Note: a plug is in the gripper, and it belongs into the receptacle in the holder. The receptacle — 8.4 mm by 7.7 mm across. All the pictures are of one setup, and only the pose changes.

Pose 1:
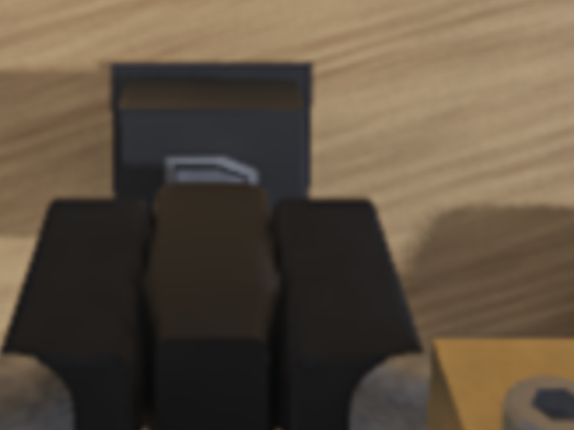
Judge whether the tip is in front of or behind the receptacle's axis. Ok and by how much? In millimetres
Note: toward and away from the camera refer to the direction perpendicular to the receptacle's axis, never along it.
0 mm

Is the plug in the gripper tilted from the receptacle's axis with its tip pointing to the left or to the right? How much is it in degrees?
0 degrees

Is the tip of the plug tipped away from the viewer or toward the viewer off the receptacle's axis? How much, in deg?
0 degrees

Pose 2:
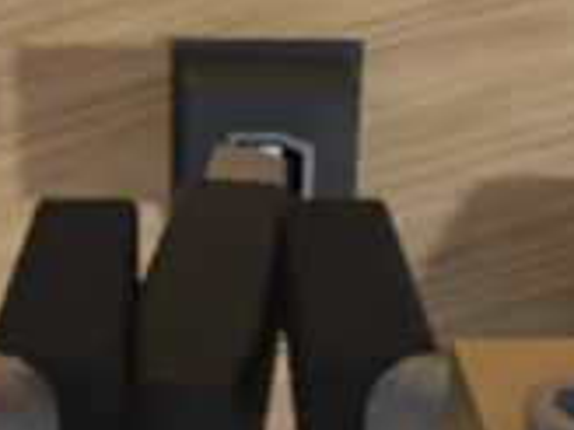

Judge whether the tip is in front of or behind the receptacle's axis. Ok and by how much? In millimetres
in front, 3 mm

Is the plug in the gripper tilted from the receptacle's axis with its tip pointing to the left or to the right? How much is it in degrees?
right, 10 degrees

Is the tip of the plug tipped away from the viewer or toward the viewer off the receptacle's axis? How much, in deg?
toward, 5 degrees

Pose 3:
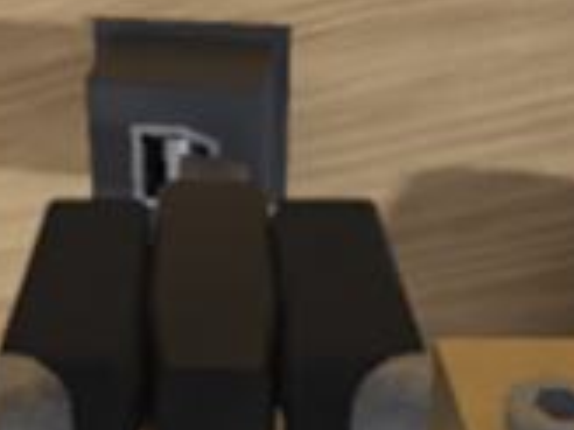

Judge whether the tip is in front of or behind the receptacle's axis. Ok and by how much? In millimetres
in front, 2 mm

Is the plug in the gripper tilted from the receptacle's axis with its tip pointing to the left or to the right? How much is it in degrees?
left, 6 degrees

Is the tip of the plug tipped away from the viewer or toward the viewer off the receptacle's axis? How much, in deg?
away, 7 degrees

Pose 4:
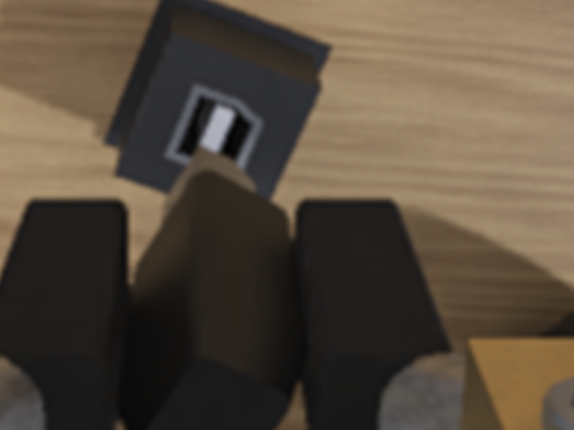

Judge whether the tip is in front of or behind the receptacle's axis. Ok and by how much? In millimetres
in front, 1 mm

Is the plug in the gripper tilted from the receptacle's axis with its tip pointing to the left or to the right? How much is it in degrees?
0 degrees

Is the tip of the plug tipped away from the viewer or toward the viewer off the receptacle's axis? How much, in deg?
0 degrees

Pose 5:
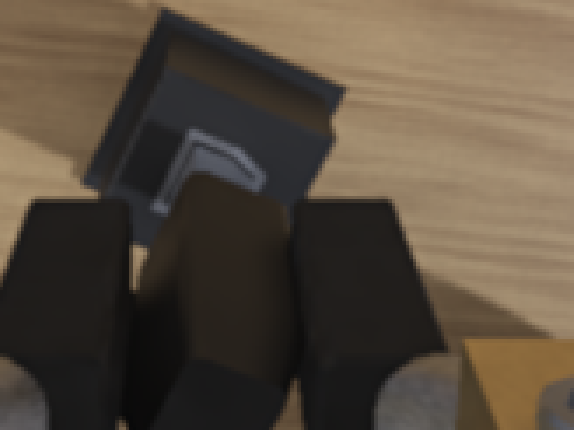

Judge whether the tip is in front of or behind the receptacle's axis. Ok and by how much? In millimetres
0 mm

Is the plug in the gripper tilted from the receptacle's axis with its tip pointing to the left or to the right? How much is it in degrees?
0 degrees

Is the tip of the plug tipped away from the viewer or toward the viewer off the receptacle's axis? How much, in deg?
0 degrees

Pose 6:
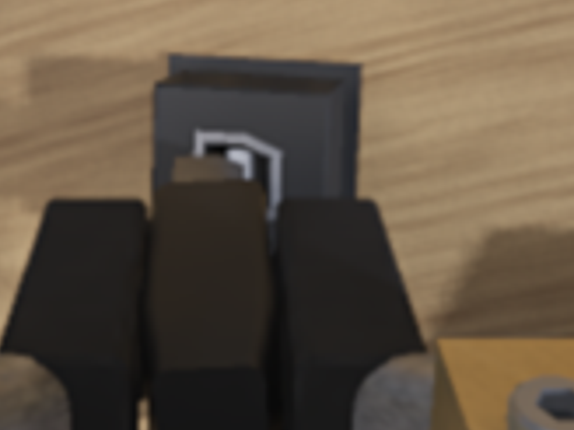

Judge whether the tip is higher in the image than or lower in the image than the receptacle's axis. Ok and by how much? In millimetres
0 mm

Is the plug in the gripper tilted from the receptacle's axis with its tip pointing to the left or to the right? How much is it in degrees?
left, 14 degrees

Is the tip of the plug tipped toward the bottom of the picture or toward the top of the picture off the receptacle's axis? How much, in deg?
up, 13 degrees

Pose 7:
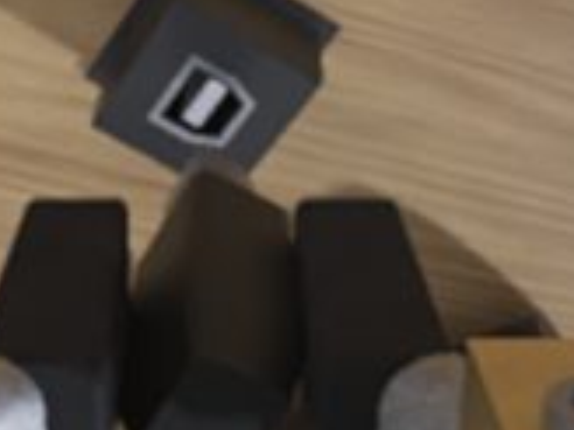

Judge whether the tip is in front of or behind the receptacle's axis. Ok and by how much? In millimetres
behind, 2 mm

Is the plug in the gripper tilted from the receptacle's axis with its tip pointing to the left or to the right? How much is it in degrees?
left, 2 degrees

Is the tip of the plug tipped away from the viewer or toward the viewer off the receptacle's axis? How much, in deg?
away, 10 degrees

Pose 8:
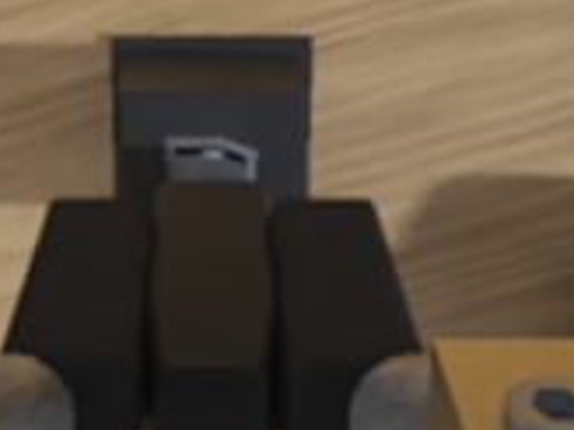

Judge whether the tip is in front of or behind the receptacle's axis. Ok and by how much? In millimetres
0 mm

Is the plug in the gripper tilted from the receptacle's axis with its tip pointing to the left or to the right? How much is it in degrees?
0 degrees

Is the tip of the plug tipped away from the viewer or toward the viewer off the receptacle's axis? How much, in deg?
0 degrees
